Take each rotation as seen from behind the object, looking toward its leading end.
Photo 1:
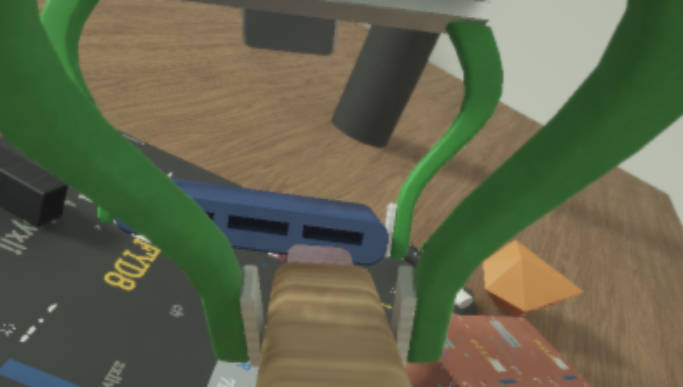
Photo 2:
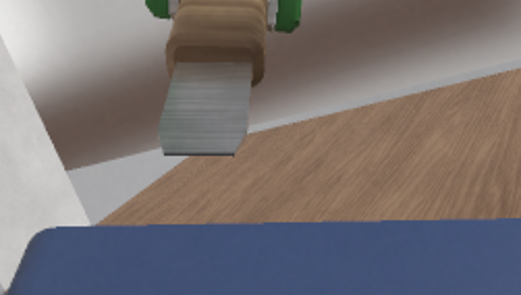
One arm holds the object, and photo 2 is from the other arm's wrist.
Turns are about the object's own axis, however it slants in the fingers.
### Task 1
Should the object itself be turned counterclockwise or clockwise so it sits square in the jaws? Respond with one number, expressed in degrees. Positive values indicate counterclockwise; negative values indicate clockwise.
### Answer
5

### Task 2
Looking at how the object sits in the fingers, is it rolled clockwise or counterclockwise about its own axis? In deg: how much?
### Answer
5 deg clockwise
